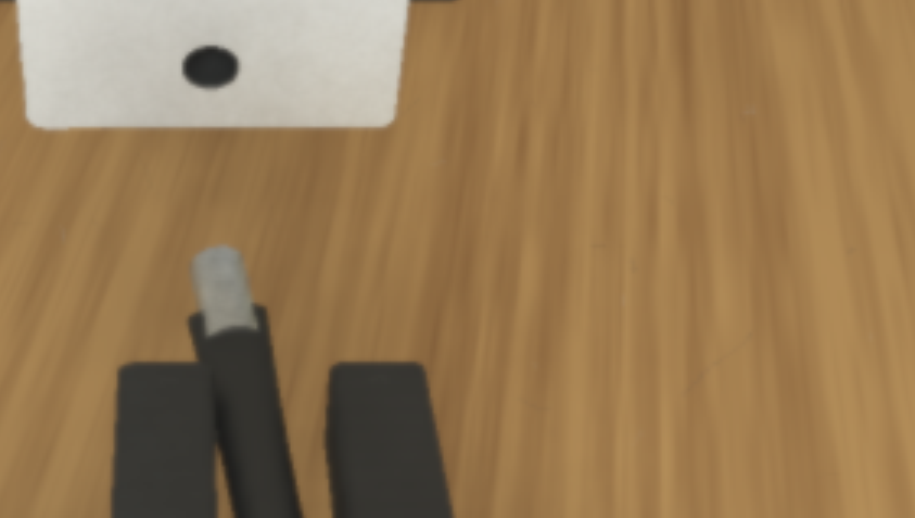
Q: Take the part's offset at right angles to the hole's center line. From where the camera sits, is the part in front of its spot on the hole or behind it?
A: behind
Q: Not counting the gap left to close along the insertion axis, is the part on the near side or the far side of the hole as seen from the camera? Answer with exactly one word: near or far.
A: far
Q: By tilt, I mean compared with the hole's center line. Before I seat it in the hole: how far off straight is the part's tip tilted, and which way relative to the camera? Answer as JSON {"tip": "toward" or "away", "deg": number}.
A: {"tip": "toward", "deg": 5.2}
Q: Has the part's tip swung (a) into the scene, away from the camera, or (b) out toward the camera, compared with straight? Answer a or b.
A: b
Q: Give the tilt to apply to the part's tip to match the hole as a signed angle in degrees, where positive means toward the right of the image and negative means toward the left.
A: +8.4°
